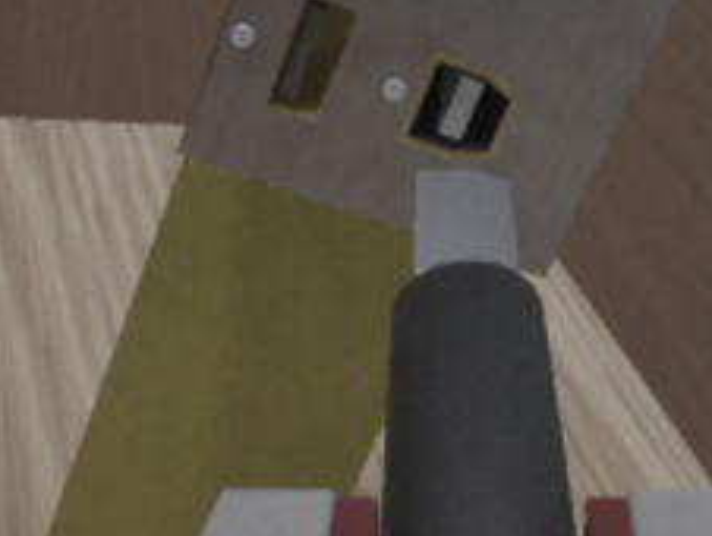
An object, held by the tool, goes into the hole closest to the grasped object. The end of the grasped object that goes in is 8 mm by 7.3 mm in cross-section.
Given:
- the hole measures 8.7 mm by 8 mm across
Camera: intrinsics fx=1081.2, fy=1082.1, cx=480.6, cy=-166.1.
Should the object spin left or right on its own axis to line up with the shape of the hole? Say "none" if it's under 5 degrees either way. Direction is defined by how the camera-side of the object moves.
right
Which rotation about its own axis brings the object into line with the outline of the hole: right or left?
right
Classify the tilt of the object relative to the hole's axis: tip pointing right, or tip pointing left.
left
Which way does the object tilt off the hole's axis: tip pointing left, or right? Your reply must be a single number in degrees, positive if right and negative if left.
-3
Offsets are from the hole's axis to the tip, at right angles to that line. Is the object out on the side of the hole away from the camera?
No
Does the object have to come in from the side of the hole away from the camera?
No
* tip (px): (462, 211)
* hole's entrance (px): (460, 112)
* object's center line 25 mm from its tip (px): (475, 477)
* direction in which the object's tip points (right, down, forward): [-0.05, -0.28, 0.96]
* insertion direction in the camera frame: [0.00, -0.26, 0.97]
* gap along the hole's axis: 17.3 mm
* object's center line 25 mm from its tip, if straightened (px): (455, 470)
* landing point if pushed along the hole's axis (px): (465, 103)
